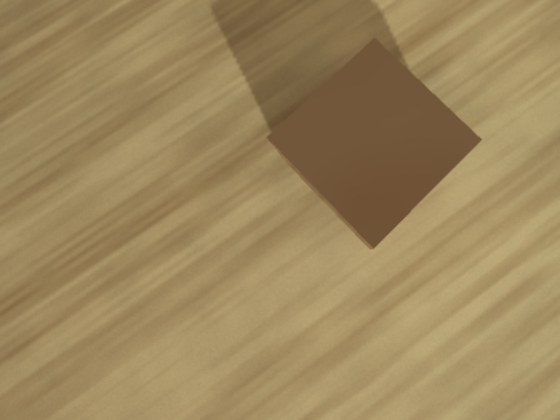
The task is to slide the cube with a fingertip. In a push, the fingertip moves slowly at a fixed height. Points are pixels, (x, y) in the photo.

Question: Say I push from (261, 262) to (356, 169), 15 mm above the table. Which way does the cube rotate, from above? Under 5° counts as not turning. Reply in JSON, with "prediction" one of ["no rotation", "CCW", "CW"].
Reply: {"prediction": "no rotation"}
